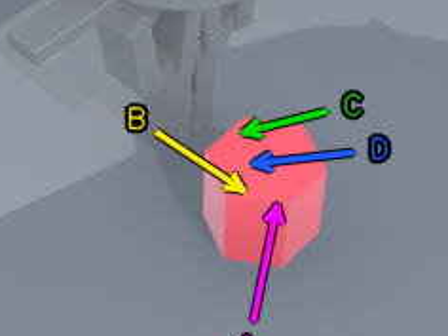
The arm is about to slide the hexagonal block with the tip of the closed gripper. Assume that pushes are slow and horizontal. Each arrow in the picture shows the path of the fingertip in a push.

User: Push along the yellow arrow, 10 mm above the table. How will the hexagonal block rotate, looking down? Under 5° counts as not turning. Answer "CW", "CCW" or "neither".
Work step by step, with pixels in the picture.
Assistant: The push goes from (157, 132) to (242, 189).
In the picture, it goes mostly right.
The center of mass is at (263, 192). Projected to the push's height, it's at (262, 204).
The push's line passes through the center of mass.
Pushing right, through the center of mass, slides it with almost no turn.
Answer: neither
